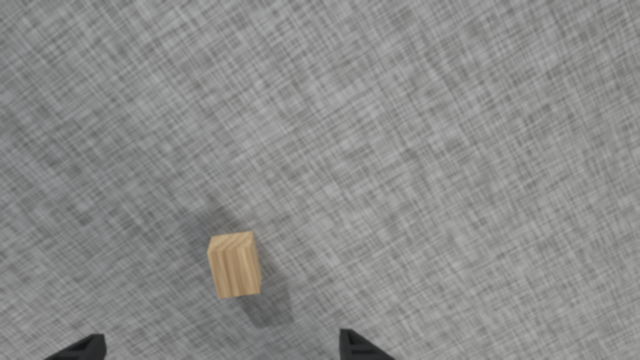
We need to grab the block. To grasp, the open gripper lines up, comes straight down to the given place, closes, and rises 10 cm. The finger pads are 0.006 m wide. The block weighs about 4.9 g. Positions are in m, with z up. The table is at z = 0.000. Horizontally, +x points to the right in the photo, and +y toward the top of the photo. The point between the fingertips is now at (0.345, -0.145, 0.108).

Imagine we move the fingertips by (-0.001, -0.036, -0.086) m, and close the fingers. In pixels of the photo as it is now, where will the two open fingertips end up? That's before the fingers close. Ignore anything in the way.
(178, 275) and (319, 273)

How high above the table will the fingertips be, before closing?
0.021 m

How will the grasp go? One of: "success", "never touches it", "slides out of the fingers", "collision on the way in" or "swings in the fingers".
never touches it

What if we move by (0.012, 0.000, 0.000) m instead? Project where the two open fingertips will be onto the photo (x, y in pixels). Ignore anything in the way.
(148, 340) and (379, 335)

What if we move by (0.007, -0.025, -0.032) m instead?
(167, 335) and (349, 331)

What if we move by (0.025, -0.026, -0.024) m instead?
(215, 352) and (403, 348)

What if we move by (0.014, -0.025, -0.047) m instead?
(193, 309) and (362, 306)

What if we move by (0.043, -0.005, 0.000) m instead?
(261, 351) and (484, 346)
